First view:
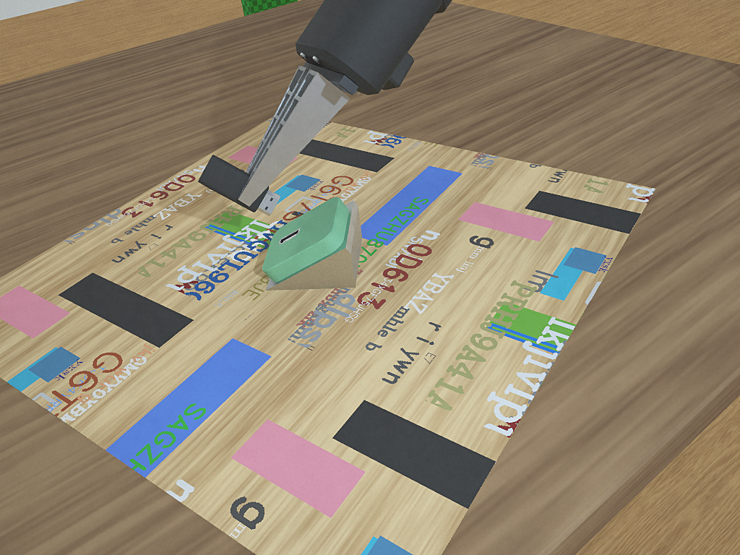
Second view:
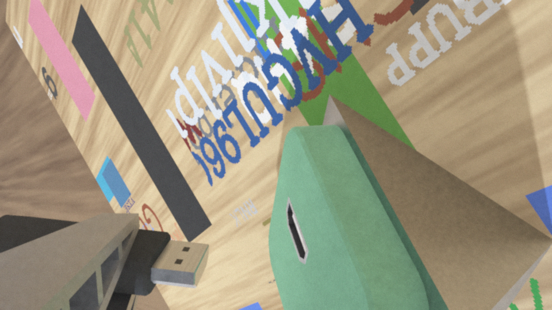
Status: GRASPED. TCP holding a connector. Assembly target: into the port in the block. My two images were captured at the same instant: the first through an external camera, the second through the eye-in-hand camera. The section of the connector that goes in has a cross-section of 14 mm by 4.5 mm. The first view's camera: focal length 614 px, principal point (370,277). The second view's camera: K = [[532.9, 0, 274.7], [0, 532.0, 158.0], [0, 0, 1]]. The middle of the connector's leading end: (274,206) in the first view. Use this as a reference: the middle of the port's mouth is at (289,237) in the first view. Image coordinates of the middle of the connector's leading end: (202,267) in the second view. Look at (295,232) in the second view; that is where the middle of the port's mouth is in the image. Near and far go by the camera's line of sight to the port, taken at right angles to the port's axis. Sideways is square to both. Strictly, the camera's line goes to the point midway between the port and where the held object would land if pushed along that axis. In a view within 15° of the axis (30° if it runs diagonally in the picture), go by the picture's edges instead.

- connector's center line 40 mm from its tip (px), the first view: (215,173)
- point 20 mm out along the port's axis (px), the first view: (268,214)
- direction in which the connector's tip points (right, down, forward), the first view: [0.82, 0.44, 0.38]
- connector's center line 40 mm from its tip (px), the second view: (17,245)
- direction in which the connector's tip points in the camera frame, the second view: [0.99, 0.10, -0.05]
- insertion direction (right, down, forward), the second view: [0.96, -0.06, 0.26]
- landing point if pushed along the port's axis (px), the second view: (304,255)
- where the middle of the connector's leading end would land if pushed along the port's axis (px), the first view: (297,232)
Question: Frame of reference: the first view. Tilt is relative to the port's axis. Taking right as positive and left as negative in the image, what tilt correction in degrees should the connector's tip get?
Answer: -20°
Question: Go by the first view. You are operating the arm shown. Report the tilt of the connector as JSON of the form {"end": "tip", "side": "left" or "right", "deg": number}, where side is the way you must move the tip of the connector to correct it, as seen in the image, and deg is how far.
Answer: {"end": "tip", "side": "left", "deg": 20}
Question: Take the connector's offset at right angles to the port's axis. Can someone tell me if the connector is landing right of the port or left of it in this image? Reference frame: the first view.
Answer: It's landing right of it.
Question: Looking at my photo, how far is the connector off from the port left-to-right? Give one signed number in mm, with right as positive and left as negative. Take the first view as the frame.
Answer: +6.0 mm
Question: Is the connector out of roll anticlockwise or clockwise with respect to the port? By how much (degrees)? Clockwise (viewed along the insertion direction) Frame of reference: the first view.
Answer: anticlockwise, 26°
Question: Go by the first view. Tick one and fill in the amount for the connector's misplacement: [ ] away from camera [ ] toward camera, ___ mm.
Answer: Toward camera, 3.4 mm
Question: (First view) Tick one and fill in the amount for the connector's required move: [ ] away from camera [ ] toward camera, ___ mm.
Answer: Away from camera, 3.4 mm
